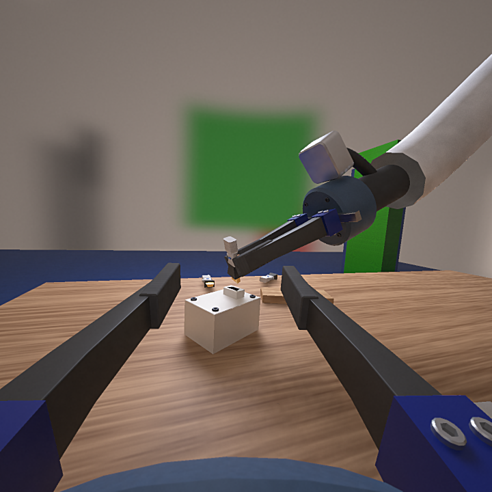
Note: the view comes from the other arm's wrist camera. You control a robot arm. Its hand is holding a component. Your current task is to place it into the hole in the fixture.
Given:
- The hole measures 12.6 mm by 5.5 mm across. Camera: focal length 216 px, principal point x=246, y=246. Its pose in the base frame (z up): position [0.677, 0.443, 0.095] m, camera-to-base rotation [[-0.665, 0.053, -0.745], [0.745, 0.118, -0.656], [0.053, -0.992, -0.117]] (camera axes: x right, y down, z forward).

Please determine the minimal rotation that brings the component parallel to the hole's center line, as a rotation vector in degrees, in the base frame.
[4, -20, 0]
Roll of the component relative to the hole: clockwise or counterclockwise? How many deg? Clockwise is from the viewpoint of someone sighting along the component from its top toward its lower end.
Hard to tell from this view: somewhere between 46° clockwise and 5° clockwise. A closer look or another angle would help.
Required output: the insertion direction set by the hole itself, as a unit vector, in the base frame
[0.00, 0.00, -1.00]
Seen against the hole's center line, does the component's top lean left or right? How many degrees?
10° left
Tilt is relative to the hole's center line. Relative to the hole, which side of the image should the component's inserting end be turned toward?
Left
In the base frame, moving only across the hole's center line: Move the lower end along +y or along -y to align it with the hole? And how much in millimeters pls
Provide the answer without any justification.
0.1 mm -y
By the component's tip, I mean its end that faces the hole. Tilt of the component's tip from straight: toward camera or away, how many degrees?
Away, 18°
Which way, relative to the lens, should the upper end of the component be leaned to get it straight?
Away from the lens
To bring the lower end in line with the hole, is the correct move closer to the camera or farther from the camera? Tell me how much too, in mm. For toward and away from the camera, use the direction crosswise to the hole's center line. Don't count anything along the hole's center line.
Can't tell exactly from this view: probably between 12.0 mm closer and 1.0 mm farther. I'd look again from closer, or from another side.
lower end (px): x=236, y=280
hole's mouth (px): x=233, y=288
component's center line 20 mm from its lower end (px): x=233, y=262
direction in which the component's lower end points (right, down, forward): [0.12, 0.90, 0.41]
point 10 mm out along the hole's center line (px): x=234, y=278
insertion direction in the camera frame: [-0.05, 0.99, 0.12]
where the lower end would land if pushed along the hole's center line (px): x=236, y=287
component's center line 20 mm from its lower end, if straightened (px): x=237, y=260
